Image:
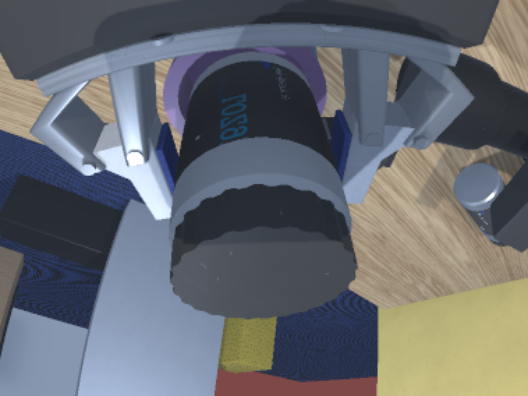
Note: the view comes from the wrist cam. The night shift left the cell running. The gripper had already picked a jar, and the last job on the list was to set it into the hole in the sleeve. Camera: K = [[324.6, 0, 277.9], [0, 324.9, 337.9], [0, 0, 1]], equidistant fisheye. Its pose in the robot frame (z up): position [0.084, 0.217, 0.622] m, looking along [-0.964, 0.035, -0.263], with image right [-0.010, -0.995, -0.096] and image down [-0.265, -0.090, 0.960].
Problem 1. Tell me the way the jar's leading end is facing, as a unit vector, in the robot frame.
[-0.05, 0.18, -0.98]
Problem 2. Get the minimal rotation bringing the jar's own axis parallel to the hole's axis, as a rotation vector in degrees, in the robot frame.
[-1, -1, 0]
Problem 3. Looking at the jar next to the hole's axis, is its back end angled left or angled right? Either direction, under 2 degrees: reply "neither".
neither
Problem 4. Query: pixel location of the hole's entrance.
(244, 99)
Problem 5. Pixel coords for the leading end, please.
(251, 102)
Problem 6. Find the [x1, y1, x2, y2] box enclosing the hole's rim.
[178, 42, 311, 147]
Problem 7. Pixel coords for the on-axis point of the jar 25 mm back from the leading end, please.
(253, 134)
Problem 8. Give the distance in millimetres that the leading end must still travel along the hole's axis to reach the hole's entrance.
1 mm
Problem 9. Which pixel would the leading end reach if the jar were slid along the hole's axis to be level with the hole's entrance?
(251, 101)
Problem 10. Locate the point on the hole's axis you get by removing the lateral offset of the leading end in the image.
(244, 100)
